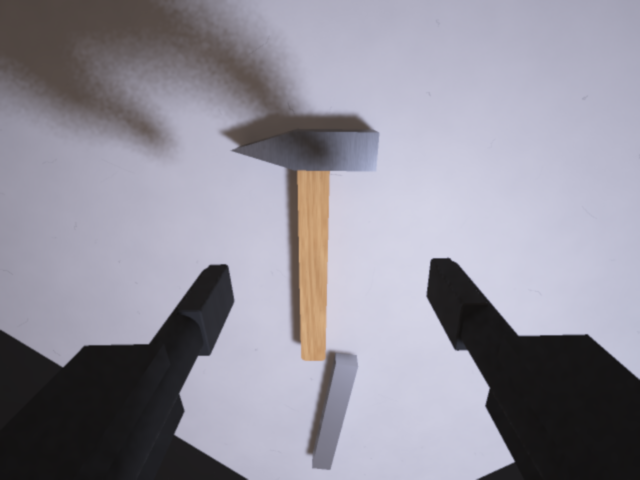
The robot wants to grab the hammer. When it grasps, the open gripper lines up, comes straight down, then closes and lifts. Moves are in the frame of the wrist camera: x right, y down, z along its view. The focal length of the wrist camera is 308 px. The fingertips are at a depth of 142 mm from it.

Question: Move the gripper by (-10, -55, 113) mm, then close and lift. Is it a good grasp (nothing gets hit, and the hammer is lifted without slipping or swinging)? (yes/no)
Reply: yes

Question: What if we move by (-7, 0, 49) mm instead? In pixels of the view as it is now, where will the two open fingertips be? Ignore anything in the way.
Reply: (242, 272) and (387, 268)

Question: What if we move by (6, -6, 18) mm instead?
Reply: (253, 266) and (426, 261)
